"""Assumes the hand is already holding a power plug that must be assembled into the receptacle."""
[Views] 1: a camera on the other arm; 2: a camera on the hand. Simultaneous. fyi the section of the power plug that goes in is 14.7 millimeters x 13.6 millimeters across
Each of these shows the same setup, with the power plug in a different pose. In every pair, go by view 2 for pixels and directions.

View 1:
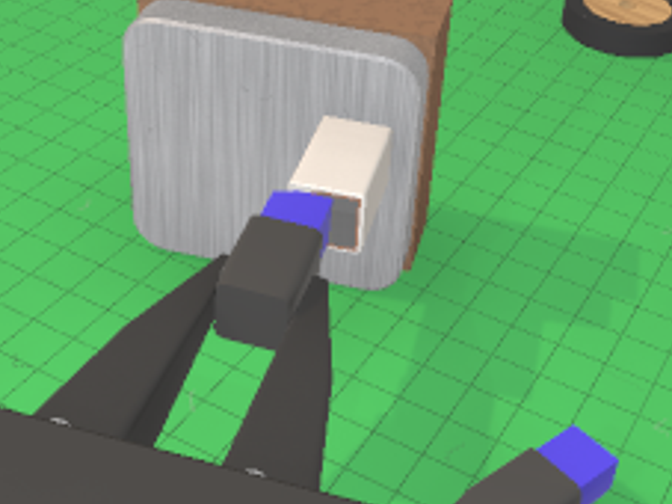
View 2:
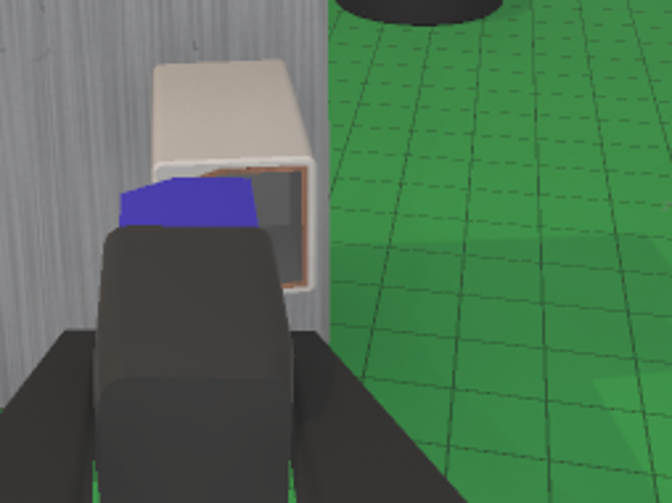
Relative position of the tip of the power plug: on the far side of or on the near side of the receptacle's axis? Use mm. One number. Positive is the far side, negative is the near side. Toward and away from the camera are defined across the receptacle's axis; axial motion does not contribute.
-1
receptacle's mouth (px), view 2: (235, 229)

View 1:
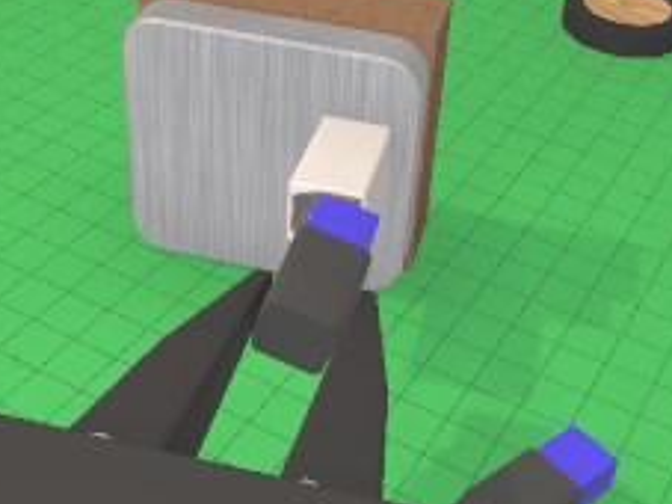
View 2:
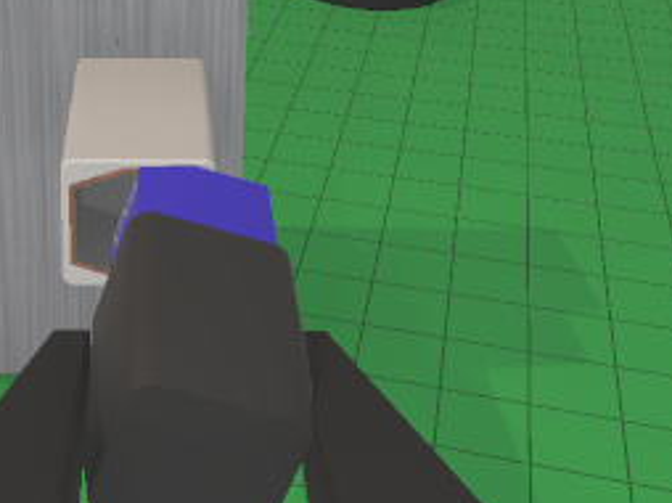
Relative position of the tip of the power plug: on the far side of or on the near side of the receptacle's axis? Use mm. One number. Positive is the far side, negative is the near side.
-6
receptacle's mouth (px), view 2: (138, 225)
